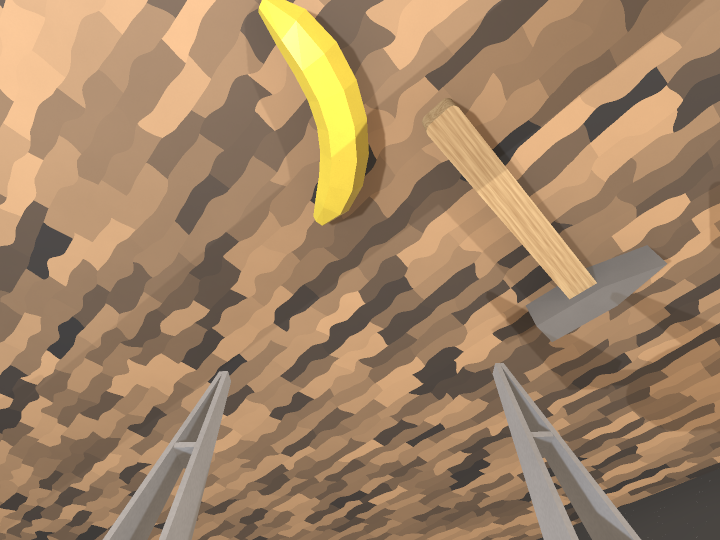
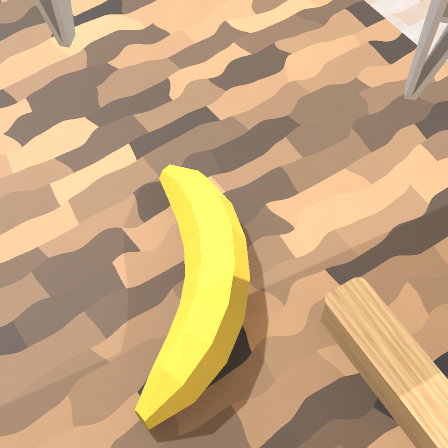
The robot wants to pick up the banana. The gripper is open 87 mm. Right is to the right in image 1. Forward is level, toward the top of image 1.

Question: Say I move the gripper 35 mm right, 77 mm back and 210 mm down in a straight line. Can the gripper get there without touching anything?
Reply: No.
